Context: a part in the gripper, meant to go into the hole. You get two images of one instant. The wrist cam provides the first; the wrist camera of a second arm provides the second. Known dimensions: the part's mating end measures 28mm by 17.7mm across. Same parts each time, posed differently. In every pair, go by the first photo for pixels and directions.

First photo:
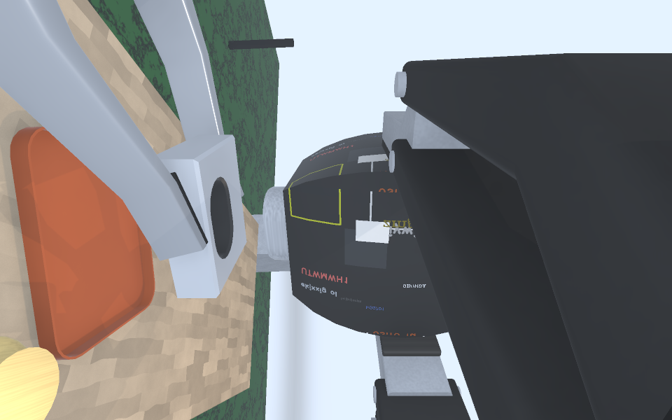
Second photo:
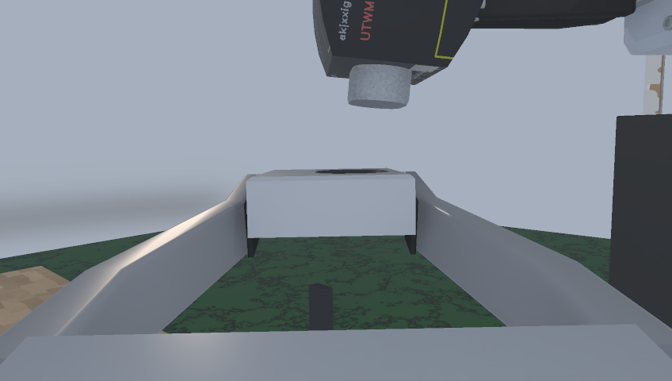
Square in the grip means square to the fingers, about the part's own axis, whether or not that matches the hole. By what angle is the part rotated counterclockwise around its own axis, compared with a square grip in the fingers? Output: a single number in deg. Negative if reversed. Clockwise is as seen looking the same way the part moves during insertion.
0
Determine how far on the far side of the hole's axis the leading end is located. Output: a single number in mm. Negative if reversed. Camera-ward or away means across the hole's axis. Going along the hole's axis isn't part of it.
-8.1
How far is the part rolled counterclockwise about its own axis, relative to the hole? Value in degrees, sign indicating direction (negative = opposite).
3
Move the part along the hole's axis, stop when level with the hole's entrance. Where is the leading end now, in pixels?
(215, 223)

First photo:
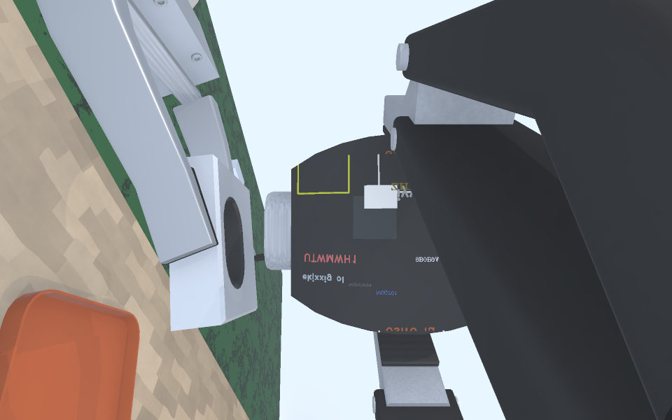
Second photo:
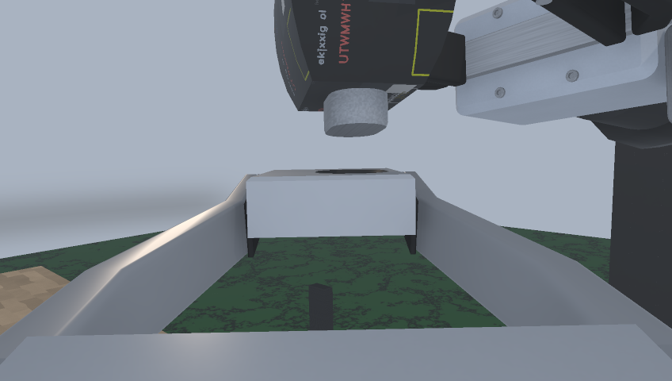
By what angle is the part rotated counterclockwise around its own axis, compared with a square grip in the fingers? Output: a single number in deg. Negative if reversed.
-27
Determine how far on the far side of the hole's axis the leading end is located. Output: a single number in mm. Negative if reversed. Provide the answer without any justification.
-0.8
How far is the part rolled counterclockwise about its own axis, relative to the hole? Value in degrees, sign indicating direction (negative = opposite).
10
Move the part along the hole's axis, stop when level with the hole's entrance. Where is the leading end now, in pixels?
(233, 234)

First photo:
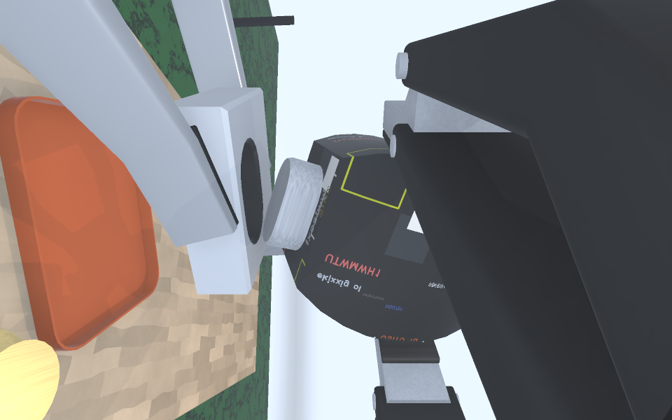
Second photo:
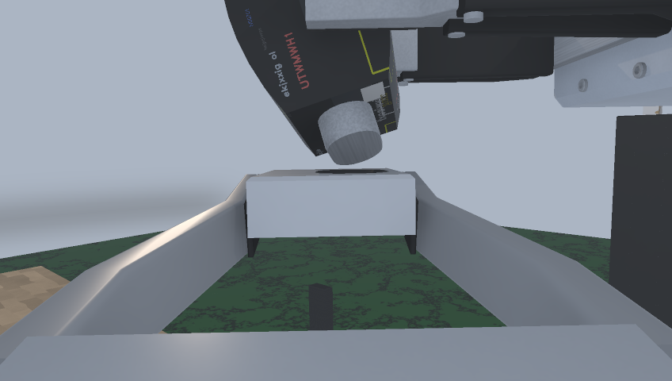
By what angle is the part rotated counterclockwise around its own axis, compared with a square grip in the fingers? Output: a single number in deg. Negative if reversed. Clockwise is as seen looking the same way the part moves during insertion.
-5
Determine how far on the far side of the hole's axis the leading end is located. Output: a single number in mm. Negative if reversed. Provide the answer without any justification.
-0.8
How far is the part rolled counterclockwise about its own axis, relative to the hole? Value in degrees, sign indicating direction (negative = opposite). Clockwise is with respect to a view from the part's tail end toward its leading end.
-8
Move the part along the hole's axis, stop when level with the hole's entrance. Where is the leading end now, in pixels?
(252, 200)
